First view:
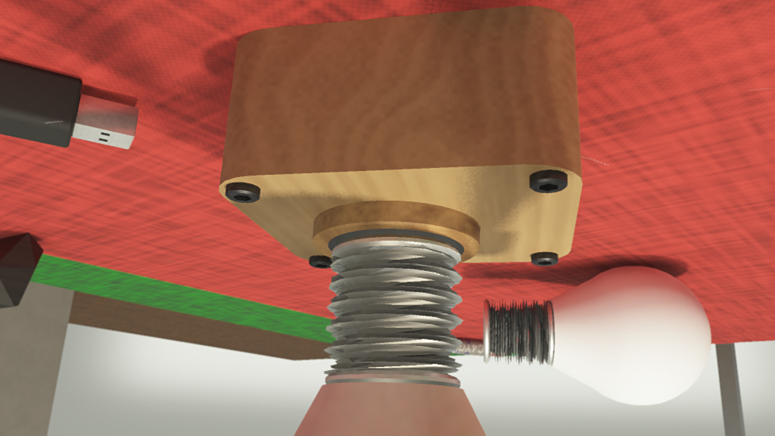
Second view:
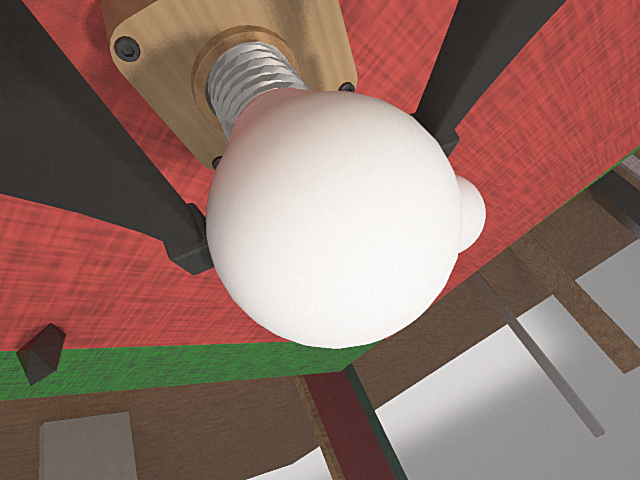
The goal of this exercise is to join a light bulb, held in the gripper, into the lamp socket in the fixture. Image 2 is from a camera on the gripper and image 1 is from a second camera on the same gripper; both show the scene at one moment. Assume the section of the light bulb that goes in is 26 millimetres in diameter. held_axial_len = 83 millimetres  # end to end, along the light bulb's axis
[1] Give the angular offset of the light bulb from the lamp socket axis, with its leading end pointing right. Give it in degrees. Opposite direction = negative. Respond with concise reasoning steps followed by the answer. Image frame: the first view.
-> Leading end at [396, 251]
30 mm back along its center line: [392, 410]
If it were straight, that would be at [390, 410]
The difference has a component of 1.9 px right
At about 5.5 px/mm, that's 1.9 / 5.5 = 0.3 mm
Its rear end leans asin(0.3 / 30) = 1° that way, so its leading end points left
=> -1
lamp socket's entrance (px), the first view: [395, 249]
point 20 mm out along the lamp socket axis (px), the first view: [392, 350]
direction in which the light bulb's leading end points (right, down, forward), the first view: [0.03, -0.95, 0.31]
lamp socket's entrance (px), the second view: [250, 89]
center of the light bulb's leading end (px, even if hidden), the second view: [249, 83]
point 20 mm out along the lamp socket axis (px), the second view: [272, 127]
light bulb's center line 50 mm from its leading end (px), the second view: [318, 198]
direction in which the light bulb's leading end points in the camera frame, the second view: [-0.41, -0.74, 0.54]
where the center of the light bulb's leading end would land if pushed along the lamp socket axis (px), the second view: [248, 81]
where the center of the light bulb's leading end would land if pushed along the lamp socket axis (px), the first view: [396, 245]
